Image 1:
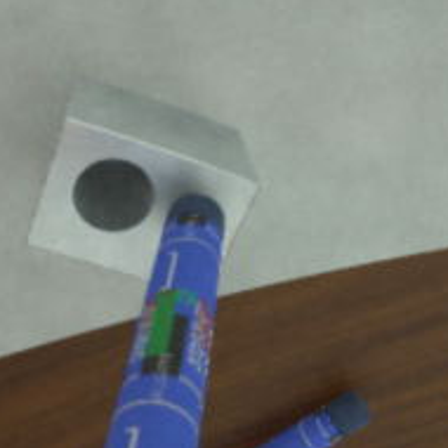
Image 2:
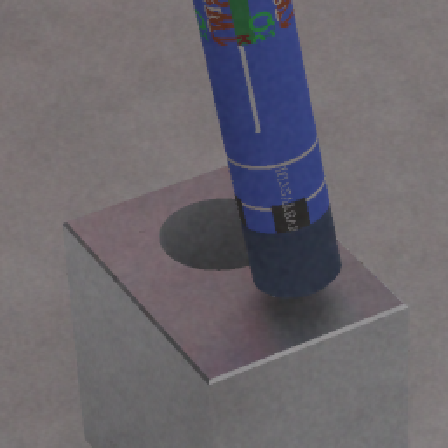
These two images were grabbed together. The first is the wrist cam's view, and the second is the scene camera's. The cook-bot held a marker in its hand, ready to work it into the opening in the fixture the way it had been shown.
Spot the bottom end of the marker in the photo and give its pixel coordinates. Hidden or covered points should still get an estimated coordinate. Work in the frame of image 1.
(196, 217)

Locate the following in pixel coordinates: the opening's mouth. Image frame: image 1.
(113, 196)

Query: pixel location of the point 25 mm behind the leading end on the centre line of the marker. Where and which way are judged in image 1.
(186, 270)

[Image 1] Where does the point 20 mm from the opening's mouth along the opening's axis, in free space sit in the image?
(110, 231)

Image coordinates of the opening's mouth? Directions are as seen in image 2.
(220, 234)

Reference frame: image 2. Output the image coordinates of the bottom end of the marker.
(298, 276)

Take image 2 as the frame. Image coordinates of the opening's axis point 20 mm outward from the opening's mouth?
(214, 125)

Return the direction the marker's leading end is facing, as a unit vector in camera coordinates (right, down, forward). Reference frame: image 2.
[0.15, 0.81, 0.57]

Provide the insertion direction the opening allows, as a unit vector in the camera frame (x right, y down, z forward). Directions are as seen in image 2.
[0.01, 0.78, 0.62]

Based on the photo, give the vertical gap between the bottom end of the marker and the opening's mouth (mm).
3.0 mm

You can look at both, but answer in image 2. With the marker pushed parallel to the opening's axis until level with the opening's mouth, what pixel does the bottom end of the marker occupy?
(298, 292)

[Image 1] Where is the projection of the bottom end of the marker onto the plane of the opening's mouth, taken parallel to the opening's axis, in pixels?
(195, 212)

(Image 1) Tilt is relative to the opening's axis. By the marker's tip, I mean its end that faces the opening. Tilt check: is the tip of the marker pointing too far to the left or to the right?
right

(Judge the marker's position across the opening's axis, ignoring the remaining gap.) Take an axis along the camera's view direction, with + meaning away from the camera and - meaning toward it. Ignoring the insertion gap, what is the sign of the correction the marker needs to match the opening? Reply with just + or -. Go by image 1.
-

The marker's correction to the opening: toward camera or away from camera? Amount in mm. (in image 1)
Toward camera, 5.4 mm.

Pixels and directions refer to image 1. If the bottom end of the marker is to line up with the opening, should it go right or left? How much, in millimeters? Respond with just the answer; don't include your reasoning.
Left, 18.8 mm

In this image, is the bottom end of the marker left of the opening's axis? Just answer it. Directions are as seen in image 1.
No

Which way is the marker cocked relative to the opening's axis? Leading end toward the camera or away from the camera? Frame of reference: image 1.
Toward

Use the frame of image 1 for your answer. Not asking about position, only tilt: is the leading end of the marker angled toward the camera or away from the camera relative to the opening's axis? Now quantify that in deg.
Toward, 1.9 degrees
